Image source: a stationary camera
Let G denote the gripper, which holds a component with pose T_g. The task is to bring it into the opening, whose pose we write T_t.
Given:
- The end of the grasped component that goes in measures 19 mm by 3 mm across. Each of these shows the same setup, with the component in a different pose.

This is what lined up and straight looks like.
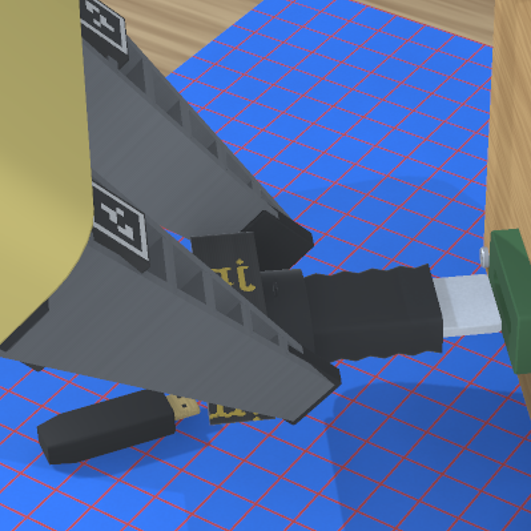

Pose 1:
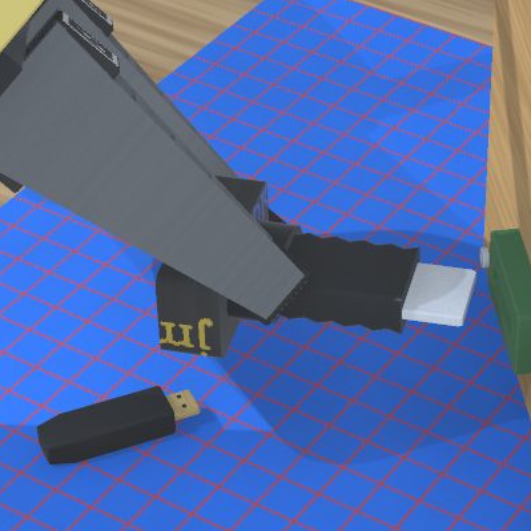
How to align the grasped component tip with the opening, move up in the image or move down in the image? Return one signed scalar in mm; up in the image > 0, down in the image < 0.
-1.5

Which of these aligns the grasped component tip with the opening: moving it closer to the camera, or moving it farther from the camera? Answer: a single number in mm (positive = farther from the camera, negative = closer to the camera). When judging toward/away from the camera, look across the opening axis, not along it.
1.2

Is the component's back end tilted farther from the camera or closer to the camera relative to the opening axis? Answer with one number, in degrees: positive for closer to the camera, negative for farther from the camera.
-16

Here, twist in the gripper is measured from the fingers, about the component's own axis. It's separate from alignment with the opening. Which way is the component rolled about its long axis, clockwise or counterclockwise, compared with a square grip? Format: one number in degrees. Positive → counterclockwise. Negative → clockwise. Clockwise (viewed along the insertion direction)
-25
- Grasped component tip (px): [469, 298]
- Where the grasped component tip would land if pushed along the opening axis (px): [502, 295]
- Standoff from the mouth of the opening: 7.9 mm

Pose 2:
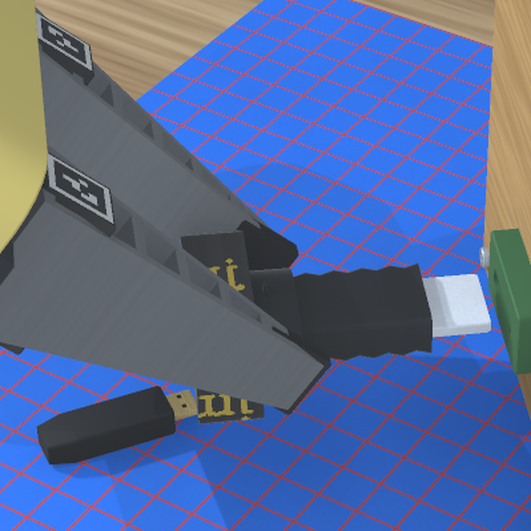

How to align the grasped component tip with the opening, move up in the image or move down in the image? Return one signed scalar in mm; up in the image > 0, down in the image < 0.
-0.2

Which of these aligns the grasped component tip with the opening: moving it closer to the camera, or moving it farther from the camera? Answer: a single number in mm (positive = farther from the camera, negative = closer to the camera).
-0.2

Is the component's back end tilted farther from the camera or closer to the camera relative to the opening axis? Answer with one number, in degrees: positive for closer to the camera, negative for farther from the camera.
0

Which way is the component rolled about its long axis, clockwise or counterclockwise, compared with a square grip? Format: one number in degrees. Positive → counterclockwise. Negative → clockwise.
-9
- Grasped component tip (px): [483, 302]
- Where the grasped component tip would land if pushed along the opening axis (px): [502, 300]
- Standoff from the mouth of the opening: 4.3 mm

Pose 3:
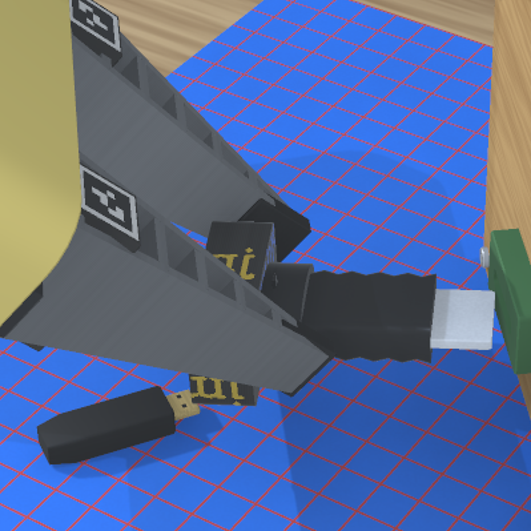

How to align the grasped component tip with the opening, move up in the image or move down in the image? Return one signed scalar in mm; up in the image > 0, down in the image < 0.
4.1

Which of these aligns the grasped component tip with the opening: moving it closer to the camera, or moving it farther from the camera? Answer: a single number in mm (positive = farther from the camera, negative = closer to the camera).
-1.1

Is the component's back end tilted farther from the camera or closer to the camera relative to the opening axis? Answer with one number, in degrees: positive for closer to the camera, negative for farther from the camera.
-12

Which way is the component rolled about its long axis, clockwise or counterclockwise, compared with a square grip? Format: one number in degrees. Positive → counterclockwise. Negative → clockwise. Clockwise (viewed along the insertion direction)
0
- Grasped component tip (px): [493, 320]
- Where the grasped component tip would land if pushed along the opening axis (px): [503, 319]
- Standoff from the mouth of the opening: 2.3 mm

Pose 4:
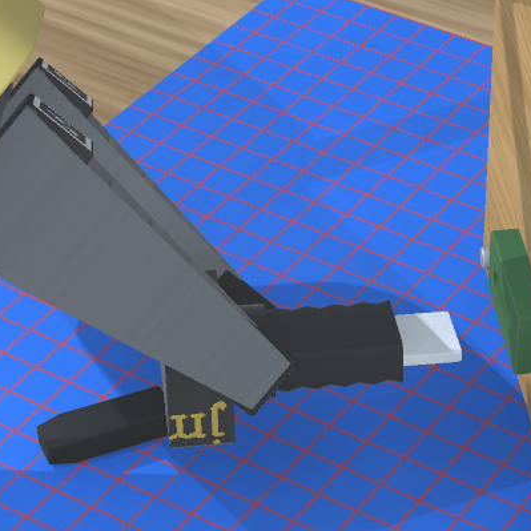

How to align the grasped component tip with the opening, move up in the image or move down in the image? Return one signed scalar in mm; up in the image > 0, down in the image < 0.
7.0

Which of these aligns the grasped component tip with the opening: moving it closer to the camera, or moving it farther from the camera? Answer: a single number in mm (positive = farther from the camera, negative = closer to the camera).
-4.6

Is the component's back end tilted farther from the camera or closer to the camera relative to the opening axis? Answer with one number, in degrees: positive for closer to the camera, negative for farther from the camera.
1

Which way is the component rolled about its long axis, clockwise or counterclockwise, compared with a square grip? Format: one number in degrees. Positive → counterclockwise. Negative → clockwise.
-18
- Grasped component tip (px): [454, 335]
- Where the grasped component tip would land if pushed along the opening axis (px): [501, 331]
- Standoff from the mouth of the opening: 11.3 mm

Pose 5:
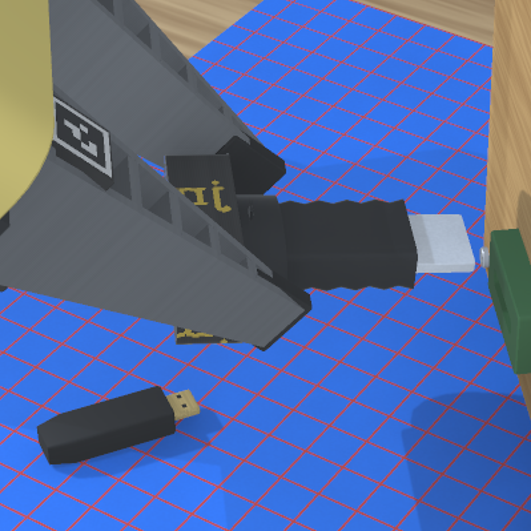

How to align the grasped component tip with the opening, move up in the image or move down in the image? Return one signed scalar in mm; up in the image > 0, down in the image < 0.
-14.5

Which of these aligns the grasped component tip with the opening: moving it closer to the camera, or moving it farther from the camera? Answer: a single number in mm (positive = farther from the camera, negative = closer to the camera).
2.7

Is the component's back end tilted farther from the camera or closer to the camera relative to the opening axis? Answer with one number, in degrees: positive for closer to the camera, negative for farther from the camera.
3

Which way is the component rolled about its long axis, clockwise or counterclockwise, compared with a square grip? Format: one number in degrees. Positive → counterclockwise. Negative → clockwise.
0
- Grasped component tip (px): [467, 242]
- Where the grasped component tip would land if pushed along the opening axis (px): [498, 239]
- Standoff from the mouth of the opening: 7.4 mm

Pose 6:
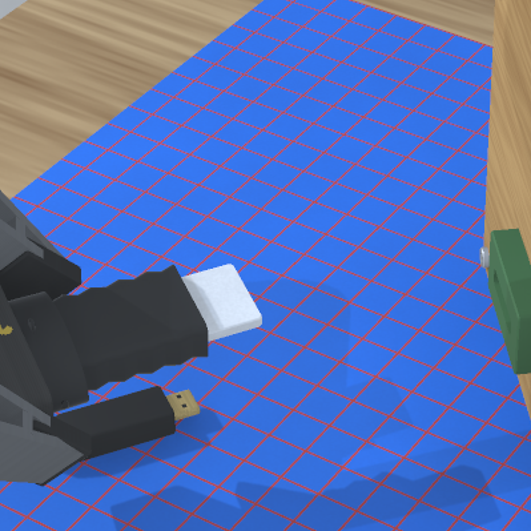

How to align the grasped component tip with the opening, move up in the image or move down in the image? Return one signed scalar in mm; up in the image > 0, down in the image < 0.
-7.1

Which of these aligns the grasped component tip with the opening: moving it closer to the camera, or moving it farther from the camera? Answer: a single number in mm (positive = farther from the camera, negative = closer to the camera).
0.5

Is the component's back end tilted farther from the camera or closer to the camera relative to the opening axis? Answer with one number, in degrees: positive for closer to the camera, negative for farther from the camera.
13

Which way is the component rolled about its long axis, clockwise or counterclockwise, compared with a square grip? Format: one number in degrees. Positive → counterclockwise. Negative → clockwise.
3
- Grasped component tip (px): [246, 294]
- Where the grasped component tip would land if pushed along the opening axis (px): [499, 271]
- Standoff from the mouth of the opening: 59.5 mm
